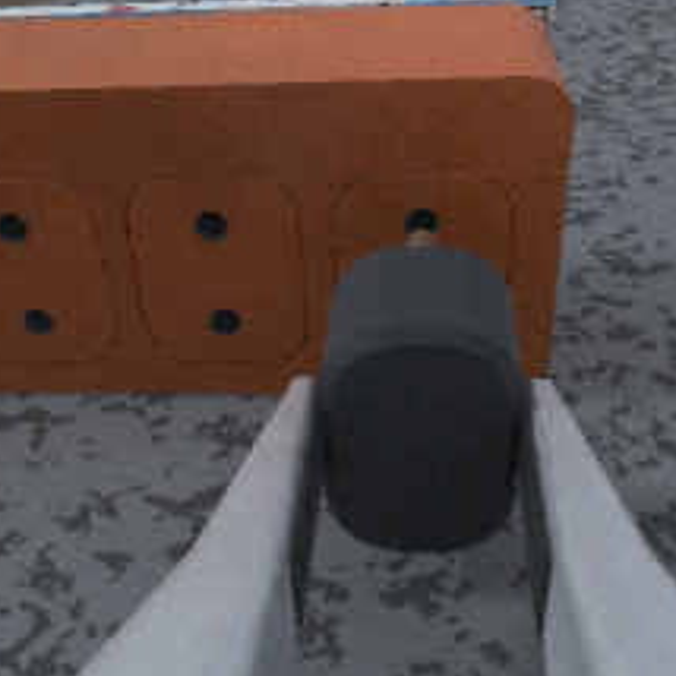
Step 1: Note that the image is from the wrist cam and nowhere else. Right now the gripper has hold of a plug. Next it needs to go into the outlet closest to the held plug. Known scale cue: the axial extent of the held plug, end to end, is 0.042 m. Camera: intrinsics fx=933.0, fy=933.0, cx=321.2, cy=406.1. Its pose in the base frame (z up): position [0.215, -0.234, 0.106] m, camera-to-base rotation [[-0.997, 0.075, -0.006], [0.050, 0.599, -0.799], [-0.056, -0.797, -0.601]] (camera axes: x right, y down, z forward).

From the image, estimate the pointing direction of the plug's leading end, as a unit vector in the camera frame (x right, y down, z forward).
[0.09, -0.60, 0.79]
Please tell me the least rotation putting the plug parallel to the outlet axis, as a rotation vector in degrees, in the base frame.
[0, 0, 0]
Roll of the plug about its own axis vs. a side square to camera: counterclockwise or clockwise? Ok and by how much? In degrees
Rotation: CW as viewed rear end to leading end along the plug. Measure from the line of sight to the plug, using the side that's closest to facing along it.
0°
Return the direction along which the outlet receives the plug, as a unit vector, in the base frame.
[-0.14, -0.99, 0.00]
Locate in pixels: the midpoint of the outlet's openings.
(421, 275)
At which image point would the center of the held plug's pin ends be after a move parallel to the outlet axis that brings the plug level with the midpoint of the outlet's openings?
(421, 273)
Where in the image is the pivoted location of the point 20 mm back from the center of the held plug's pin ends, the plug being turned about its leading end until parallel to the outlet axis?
(420, 360)
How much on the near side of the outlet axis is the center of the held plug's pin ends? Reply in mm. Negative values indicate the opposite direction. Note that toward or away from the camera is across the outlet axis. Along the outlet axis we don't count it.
0.4
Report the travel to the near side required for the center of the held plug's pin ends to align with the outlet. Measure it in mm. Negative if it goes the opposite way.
-0.4
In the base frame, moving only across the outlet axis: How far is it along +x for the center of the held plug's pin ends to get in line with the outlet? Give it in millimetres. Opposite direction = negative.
0.0
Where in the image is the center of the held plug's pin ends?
(421, 292)
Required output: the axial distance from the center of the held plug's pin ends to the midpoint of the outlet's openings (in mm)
6.4 mm
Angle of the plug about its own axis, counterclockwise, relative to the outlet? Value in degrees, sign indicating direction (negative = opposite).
0
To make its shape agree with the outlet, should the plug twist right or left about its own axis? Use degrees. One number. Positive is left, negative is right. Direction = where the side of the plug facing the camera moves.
0
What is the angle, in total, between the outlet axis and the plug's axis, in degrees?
0°
